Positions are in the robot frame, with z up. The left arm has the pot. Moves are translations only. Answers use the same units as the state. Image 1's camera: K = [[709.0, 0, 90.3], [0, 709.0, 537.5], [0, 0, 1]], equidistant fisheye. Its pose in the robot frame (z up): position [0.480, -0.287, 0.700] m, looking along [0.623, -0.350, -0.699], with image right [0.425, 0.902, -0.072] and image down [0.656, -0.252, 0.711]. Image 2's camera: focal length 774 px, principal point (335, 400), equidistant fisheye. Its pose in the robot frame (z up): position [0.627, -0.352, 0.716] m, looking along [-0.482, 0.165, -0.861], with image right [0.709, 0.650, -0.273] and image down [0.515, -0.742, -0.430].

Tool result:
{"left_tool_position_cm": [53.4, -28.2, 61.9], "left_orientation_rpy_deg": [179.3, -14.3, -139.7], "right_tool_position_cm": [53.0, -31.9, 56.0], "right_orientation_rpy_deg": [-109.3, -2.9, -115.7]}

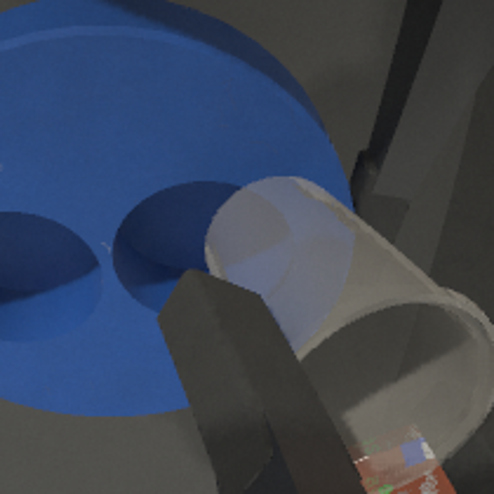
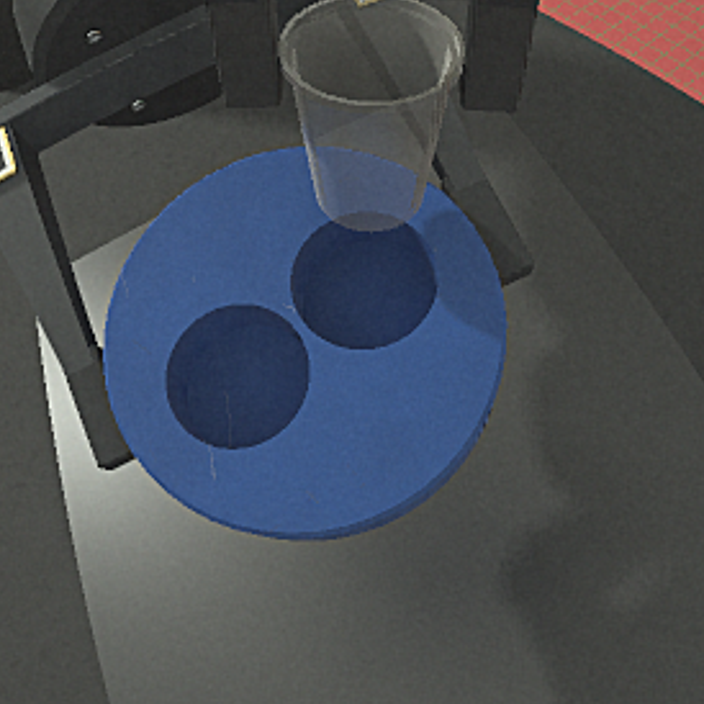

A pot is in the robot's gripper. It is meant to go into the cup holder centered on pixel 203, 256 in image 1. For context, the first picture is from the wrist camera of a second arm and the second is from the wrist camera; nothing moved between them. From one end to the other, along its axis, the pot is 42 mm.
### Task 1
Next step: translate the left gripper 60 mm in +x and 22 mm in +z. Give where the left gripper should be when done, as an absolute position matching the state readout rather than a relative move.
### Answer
[59.4, -28.2, 64.1]
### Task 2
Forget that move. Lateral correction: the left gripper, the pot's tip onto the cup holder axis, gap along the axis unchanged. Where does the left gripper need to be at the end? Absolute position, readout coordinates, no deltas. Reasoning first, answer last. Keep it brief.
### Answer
Now at [53.4, -28.2, 61.9]
Move by [0.8, -1.4, -0.3]
x: 53.4 + 0.8 = 54.2
y: -28.2 - 1.4 = -29.6
z: 61.9 - 0.3 = 61.6
So: [54.2, -29.6, 61.6]
